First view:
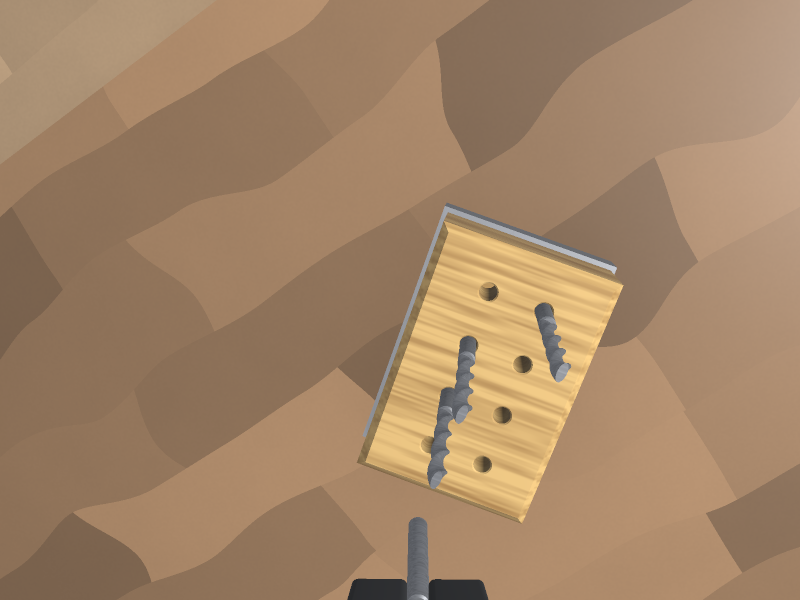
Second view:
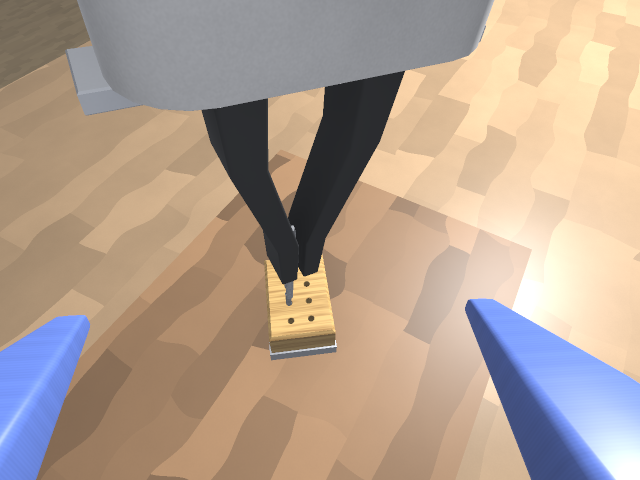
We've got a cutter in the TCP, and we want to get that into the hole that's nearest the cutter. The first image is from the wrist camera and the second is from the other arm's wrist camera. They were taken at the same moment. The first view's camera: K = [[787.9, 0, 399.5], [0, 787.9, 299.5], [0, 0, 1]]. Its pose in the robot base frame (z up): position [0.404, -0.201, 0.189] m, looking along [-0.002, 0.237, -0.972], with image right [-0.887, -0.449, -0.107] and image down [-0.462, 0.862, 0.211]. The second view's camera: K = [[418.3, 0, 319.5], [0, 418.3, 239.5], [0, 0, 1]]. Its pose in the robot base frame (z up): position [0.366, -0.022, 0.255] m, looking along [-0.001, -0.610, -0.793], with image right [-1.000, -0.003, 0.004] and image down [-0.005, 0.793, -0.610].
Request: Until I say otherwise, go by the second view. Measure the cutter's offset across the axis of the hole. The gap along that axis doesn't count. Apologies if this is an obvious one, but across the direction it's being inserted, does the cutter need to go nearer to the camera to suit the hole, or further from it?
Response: further
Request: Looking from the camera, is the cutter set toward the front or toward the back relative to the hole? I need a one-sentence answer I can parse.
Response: It is set toward the front.
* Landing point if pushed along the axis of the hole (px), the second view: [292, 323]
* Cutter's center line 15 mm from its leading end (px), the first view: [417, 569]
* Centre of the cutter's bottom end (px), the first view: [417, 524]
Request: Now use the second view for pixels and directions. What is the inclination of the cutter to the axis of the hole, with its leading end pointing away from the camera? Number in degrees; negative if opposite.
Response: -2
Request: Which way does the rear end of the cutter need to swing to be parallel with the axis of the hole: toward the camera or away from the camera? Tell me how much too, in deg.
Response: Toward, 2 degrees
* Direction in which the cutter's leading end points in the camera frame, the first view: [0.02, -0.21, 0.98]
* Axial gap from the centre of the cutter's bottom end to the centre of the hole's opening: 31.5 mm
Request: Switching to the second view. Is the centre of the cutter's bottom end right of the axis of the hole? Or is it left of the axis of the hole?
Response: Right
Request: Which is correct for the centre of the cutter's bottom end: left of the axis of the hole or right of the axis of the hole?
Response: Right
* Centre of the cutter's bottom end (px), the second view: [289, 296]
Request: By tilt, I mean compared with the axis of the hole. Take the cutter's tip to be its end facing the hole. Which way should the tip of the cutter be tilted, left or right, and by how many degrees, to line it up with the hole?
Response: Right, 5 degrees
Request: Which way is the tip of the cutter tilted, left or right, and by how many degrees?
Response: Left, 5 degrees
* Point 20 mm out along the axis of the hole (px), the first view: [422, 486]
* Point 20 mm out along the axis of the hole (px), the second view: [288, 304]
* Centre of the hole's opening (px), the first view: [429, 445]
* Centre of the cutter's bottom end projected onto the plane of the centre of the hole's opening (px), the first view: [430, 454]
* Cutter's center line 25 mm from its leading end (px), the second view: [290, 269]
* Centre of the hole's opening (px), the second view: [290, 320]
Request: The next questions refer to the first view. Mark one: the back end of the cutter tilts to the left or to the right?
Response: right
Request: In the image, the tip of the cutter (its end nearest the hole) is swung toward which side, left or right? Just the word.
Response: left
